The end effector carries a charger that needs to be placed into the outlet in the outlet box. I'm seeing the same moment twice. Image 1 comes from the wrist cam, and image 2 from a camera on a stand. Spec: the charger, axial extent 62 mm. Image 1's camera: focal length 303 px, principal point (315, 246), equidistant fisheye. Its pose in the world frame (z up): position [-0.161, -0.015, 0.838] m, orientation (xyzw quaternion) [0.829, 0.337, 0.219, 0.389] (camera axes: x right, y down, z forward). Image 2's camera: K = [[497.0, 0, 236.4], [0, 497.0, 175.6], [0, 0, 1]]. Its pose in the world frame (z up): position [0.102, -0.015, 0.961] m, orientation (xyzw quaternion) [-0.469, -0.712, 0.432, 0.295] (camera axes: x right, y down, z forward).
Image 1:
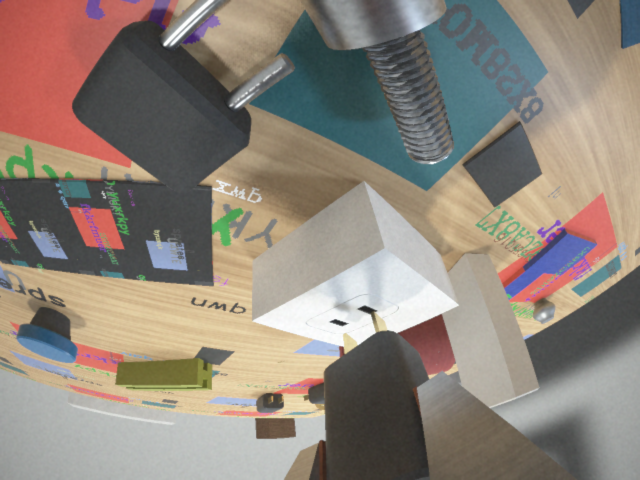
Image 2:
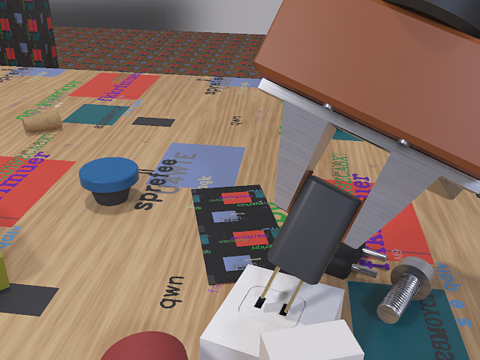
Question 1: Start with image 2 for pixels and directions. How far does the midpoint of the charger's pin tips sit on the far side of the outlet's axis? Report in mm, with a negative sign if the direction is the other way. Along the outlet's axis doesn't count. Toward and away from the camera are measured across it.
-3.1

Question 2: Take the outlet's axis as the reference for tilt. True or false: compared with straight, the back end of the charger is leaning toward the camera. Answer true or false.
false

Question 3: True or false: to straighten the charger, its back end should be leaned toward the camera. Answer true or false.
true

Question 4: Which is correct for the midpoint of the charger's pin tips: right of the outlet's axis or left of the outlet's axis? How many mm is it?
1.0 mm right

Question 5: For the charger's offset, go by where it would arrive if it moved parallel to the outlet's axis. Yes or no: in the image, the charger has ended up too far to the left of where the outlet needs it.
No

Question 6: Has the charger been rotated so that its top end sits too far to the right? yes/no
yes

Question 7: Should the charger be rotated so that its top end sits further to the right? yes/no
no

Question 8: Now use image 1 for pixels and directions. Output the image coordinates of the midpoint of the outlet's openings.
(352, 316)

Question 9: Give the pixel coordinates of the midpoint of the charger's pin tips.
(363, 327)

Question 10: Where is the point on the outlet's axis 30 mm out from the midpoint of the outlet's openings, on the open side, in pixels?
(366, 400)

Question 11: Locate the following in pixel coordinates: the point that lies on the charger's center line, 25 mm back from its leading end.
(374, 379)

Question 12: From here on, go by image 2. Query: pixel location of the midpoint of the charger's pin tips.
(274, 303)

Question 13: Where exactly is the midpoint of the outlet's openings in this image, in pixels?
(272, 306)

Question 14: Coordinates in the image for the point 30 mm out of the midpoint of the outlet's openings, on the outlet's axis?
(275, 255)

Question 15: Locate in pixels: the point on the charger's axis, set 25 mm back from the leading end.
(298, 258)

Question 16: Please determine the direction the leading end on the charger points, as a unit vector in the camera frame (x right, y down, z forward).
[-0.44, 0.89, 0.13]

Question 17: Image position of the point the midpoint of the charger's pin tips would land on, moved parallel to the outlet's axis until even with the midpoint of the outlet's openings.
(274, 310)

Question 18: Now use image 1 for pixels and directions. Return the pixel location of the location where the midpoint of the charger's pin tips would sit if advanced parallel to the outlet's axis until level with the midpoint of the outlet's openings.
(361, 316)
